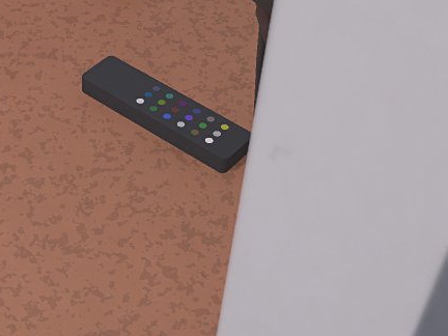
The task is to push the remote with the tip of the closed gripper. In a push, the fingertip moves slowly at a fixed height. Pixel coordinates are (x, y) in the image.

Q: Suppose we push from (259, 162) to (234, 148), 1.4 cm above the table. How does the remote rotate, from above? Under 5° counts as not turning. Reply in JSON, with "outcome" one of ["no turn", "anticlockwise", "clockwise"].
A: {"outcome": "no turn"}
